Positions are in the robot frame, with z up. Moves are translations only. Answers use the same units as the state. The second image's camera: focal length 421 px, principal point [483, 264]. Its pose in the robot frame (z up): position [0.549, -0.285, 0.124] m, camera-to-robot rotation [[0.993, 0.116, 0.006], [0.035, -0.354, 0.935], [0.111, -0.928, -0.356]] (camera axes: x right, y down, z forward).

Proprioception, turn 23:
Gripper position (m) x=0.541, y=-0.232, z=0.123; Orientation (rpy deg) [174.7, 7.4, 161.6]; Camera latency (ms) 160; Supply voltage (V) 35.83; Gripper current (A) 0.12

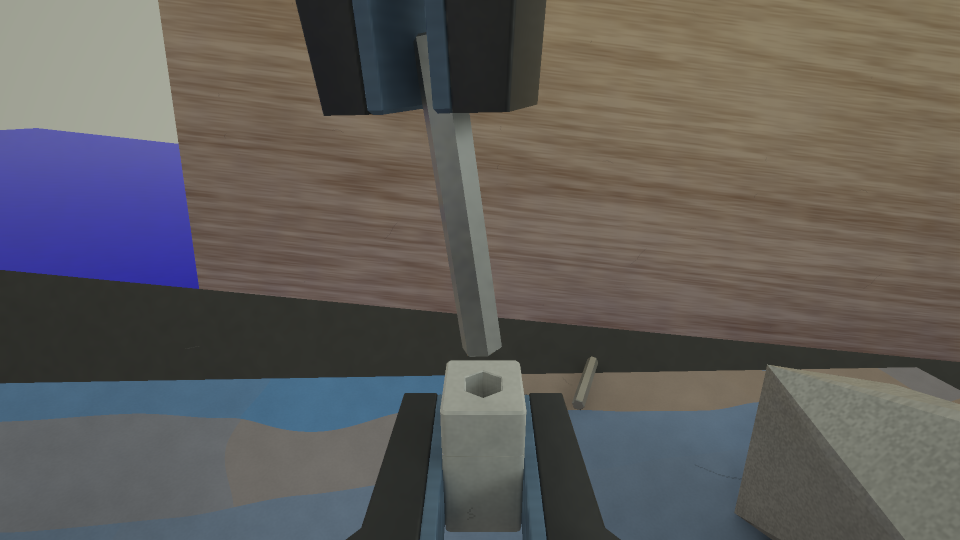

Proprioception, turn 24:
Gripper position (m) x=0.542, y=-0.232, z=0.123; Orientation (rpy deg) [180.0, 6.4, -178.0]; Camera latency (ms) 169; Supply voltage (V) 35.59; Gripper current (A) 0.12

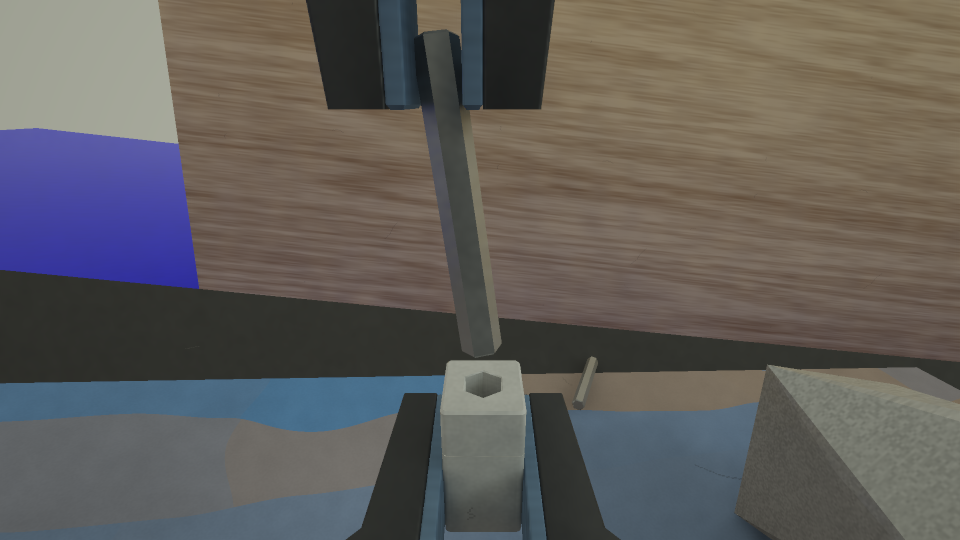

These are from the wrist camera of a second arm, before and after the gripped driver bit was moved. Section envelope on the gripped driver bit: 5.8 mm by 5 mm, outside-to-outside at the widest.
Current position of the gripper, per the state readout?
x=0.542, y=-0.232, z=0.123

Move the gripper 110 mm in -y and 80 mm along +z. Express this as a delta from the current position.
x=0.000, y=-0.110, z=0.080

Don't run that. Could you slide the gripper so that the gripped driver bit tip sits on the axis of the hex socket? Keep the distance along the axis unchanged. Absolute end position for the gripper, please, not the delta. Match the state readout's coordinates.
x=0.542, y=-0.229, z=0.123

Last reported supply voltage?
35.59 V

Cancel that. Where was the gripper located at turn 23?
x=0.541, y=-0.232, z=0.123
